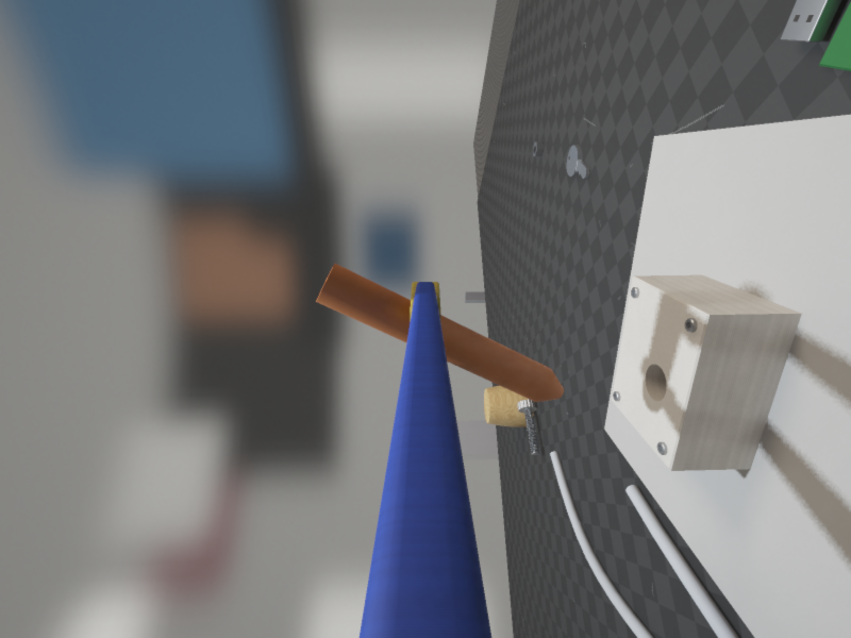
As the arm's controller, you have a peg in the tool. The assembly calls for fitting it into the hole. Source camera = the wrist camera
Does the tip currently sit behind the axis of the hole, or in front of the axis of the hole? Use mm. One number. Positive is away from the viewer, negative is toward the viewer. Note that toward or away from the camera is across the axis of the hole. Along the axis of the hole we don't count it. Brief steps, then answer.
Tip at (559, 392), hole at (655, 382)
Gap along the axis ≈ 36.5 mm
Pushed straight in, it lands at (656, 390)
Its miss has a component of 0.3 px toward the viewer
Scale that way ≈ 1.52 px/mm
Offset = 0.3 / 1.52 = 0.2 mm
Answer: -0.2

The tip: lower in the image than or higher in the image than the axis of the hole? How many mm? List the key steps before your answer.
Tip at (559, 392), hole at (655, 382)
Gap along the axis ≈ 36.5 mm
Pushed straight in, it lands at (656, 390)
Its miss has a component of 8.3 px toward the bottom of the picture
Scale that way ≈ 2.74 px/mm
Offset = 8.3 / 2.74 = 3.0 mm
Answer: 3.0 mm lower

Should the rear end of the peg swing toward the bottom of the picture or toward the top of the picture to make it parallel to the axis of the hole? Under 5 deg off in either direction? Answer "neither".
Down

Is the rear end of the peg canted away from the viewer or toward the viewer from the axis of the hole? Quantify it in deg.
19 deg toward

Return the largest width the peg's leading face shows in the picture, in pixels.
14

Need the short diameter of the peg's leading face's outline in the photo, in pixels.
8

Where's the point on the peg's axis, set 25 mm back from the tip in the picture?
(503, 366)

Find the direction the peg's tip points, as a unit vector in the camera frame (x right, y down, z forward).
[0.87, 0.42, 0.25]

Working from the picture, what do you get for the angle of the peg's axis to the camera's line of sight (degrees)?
55

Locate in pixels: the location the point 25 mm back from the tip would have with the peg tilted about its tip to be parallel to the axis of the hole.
(491, 394)

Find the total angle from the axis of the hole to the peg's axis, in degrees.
29
